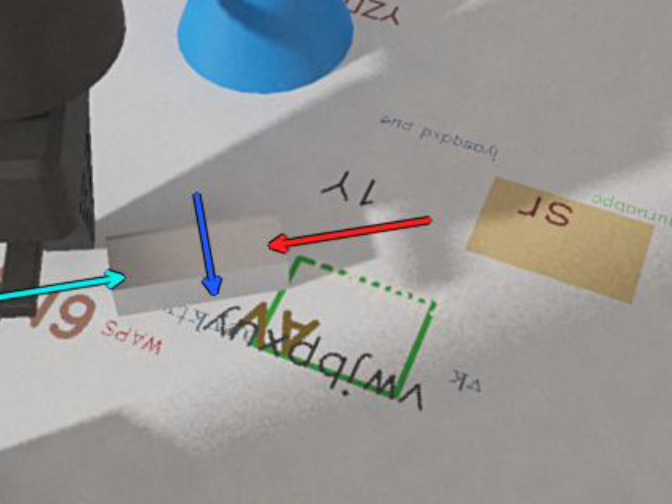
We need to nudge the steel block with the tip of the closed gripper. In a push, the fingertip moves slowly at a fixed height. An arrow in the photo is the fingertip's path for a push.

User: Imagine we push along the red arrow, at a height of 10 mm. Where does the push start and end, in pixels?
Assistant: From (428, 220) to (271, 245)

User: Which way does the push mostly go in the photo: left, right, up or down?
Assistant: left

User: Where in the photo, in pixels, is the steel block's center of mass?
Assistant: (197, 263)

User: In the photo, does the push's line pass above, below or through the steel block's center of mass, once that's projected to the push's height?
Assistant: Through it

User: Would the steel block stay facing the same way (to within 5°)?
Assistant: Yes.
